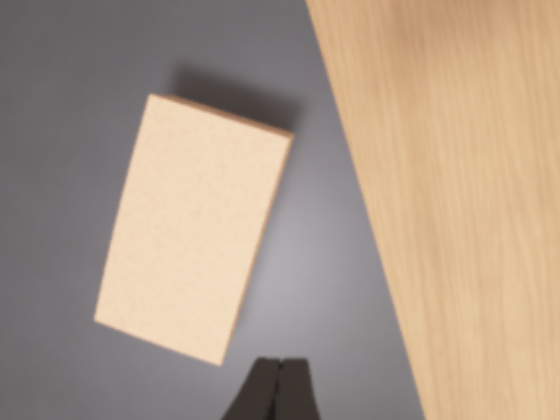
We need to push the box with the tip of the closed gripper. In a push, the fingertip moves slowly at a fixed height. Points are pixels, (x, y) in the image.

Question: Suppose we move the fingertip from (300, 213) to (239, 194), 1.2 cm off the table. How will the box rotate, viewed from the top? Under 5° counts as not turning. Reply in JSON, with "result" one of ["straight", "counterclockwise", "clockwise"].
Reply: {"result": "counterclockwise"}
